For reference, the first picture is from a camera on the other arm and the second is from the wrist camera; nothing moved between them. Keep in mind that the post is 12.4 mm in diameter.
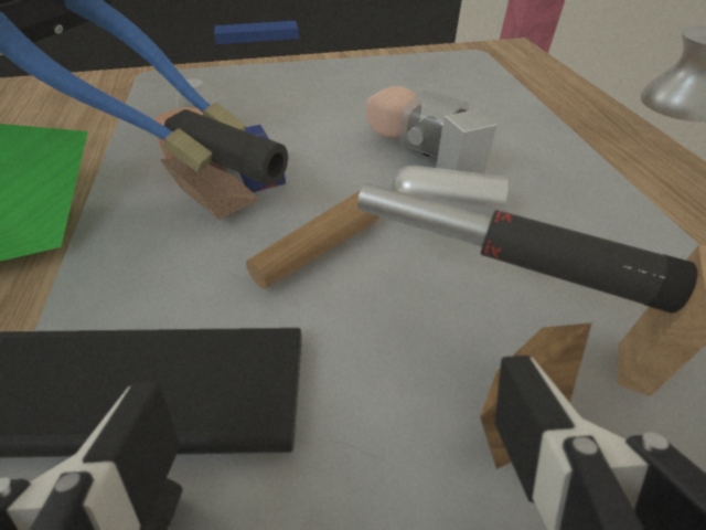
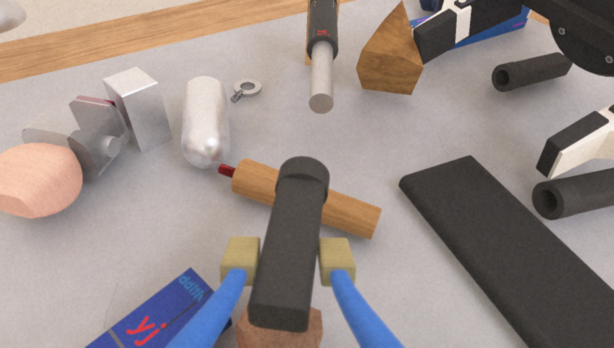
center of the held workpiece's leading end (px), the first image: (275, 165)
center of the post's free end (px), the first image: (363, 196)
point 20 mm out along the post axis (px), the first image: (322, 185)
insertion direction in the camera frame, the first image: [0.91, 0.31, -0.29]
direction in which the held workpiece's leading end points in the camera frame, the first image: [0.87, 0.39, -0.31]
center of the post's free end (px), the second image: (321, 103)
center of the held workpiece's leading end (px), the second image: (304, 175)
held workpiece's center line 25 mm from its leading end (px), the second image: (295, 221)
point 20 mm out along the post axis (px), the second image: (320, 129)
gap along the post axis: 48.8 mm
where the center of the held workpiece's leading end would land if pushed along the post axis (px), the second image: (308, 105)
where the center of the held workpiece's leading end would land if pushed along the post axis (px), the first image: (368, 191)

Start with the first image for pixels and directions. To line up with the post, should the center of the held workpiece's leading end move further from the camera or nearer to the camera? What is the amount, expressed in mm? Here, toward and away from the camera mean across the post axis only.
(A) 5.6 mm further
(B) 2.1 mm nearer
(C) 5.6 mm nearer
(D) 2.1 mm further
C

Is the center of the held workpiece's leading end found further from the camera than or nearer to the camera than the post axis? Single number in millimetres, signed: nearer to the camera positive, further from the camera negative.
-5.6

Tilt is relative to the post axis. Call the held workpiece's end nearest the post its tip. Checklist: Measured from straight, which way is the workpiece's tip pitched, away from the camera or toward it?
The tip is pitched 2° toward the camera.

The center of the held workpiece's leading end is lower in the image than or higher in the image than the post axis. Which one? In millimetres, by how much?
2.8 mm higher

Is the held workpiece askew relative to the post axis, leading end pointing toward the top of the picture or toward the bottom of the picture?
down

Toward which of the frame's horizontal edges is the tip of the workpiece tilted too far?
Toward the bottom edge

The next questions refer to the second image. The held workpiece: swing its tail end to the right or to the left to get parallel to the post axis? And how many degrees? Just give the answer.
5 degrees right

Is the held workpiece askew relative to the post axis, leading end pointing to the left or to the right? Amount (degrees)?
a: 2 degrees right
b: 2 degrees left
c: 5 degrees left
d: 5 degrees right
d
